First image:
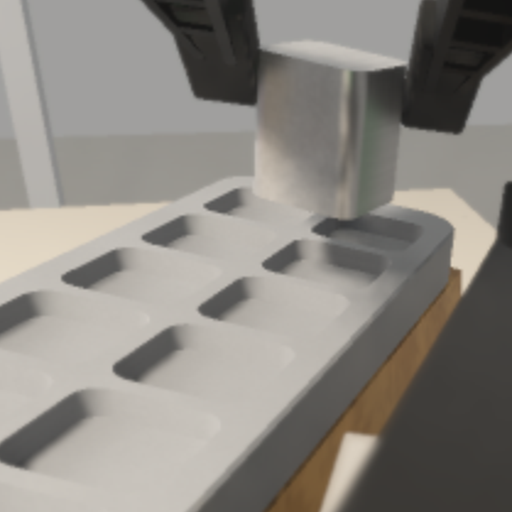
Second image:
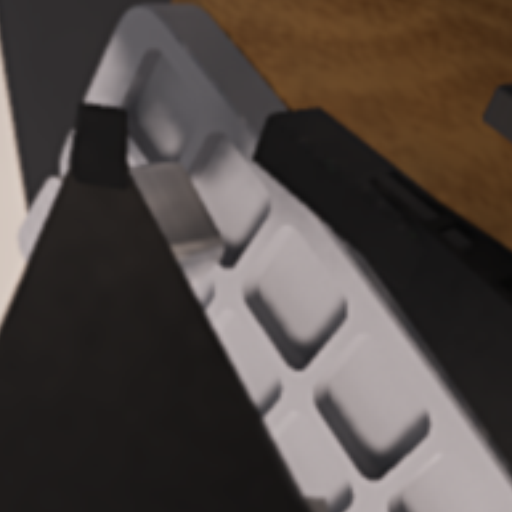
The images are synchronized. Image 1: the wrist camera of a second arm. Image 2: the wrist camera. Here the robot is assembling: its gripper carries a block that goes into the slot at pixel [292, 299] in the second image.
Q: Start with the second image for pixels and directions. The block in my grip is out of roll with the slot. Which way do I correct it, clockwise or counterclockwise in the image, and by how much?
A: Counterclockwise, by 8°.
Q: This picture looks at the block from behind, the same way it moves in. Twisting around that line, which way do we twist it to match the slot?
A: Counterclockwise.
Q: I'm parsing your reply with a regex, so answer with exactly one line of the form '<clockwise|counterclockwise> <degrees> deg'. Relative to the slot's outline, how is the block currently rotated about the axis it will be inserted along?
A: clockwise 8 deg
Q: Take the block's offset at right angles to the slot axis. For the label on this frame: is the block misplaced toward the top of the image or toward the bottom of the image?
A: Top
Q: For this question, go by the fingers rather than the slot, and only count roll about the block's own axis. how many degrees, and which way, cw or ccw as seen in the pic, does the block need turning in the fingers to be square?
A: 27° ccw
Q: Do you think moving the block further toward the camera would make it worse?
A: No
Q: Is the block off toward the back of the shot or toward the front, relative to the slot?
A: Toward the back
